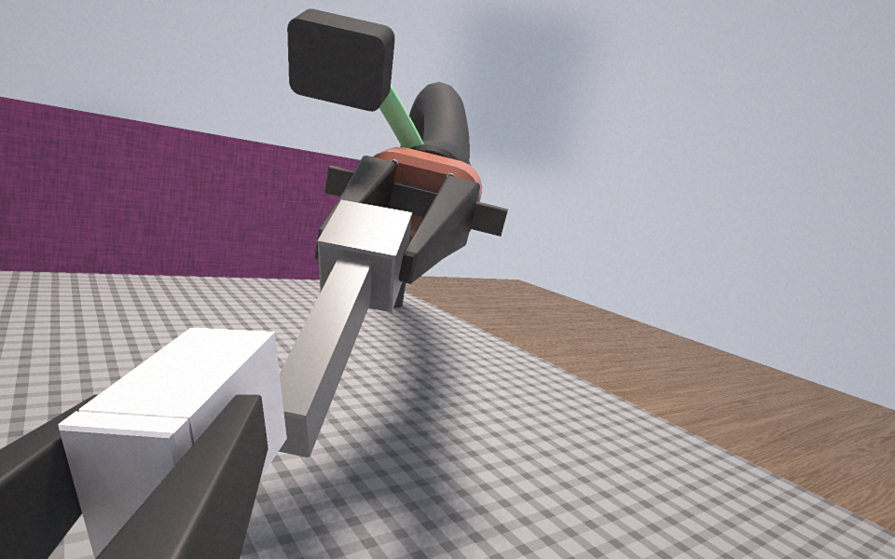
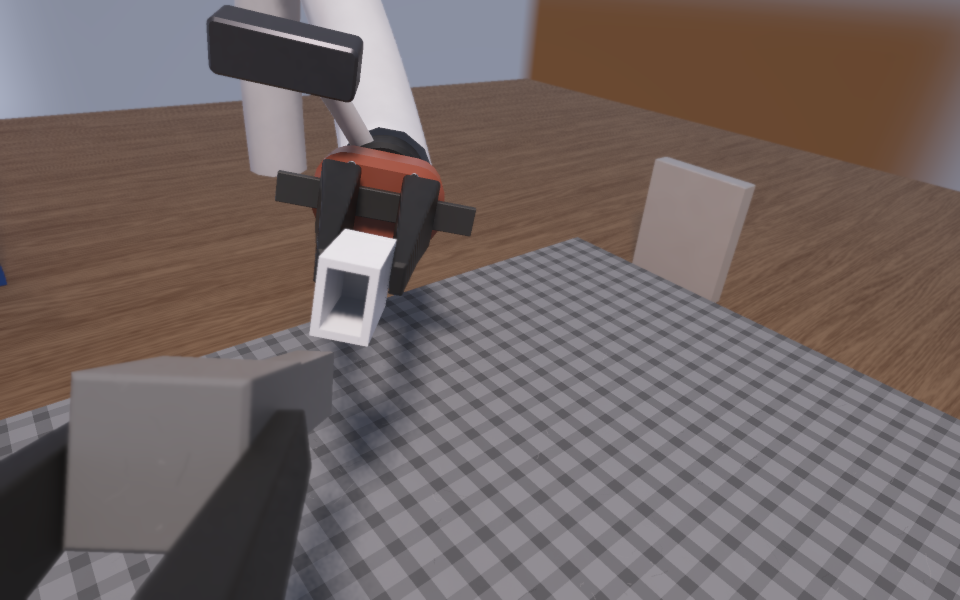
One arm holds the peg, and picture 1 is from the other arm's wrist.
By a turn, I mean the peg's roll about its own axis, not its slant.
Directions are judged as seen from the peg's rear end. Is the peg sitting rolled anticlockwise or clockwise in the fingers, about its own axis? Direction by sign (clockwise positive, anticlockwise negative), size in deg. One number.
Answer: +3
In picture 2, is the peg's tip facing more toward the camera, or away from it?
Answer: away
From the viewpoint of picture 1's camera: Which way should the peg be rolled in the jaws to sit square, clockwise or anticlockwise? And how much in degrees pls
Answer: 3° clockwise
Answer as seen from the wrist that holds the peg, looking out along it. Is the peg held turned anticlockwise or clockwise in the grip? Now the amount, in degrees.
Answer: 3° clockwise
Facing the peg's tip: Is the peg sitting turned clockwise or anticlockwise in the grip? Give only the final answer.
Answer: anticlockwise
